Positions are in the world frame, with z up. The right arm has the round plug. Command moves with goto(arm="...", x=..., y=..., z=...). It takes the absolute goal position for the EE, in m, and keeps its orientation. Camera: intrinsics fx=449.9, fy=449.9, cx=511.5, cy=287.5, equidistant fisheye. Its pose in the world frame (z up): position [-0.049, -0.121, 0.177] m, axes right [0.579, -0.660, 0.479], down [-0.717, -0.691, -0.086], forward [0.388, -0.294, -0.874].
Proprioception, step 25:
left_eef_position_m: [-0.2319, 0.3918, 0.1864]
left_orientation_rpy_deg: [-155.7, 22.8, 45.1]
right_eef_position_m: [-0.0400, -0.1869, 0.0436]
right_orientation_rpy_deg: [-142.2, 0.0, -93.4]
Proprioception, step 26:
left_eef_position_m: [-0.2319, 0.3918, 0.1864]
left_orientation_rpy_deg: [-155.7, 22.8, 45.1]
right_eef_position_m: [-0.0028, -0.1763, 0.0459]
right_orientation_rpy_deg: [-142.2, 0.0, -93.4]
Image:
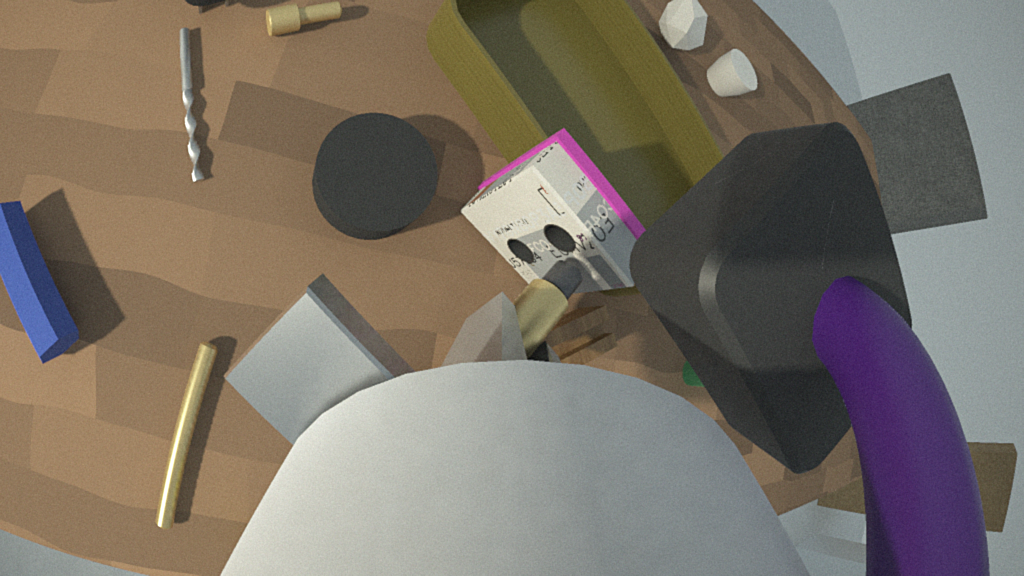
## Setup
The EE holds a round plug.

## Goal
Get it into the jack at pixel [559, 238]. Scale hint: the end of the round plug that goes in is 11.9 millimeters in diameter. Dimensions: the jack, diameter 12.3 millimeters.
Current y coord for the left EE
0.3918
